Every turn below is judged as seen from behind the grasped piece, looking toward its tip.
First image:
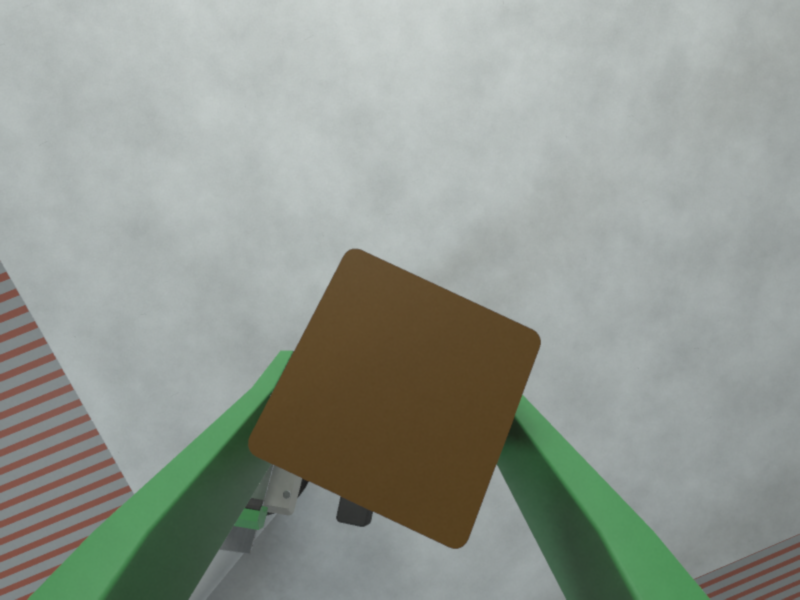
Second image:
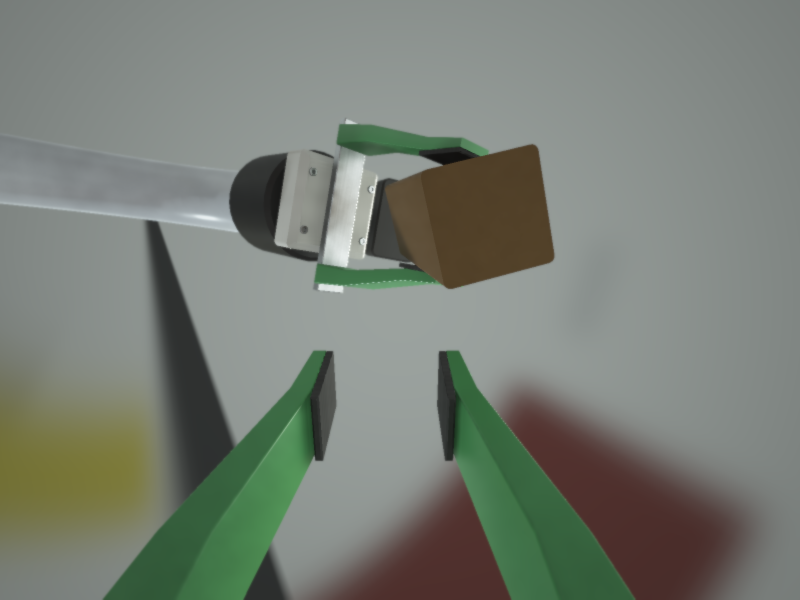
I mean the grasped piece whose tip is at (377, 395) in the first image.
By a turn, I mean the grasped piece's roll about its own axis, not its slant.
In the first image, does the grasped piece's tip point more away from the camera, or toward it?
Away

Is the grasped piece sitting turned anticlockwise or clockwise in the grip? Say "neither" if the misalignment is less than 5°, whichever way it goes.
Clockwise

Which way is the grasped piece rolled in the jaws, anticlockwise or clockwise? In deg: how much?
Clockwise, 24.4°

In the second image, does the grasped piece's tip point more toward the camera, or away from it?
Toward
